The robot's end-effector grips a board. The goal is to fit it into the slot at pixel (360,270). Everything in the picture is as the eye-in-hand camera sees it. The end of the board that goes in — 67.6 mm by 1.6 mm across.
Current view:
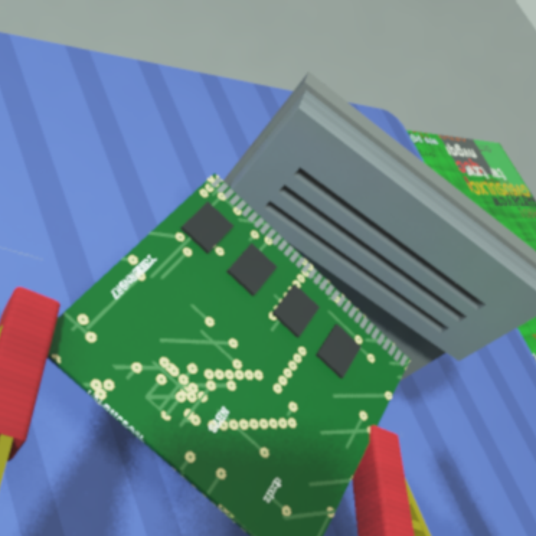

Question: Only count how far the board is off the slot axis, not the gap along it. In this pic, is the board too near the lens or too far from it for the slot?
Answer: Too near

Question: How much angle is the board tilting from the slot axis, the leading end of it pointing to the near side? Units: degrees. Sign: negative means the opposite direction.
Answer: -2.0

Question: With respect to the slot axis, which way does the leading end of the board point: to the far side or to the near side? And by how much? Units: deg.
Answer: far side, 2.0°

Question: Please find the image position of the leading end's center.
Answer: (313, 269)

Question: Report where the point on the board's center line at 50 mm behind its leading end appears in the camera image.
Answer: (213, 405)

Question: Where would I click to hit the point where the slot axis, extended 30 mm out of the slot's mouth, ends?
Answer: (346, 342)

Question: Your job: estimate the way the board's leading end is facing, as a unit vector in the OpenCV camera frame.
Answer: [0.48, -0.62, 0.62]

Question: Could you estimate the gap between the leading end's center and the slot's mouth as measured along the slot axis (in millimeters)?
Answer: 28 mm

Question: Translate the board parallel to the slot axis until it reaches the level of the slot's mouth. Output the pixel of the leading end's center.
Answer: (330, 204)
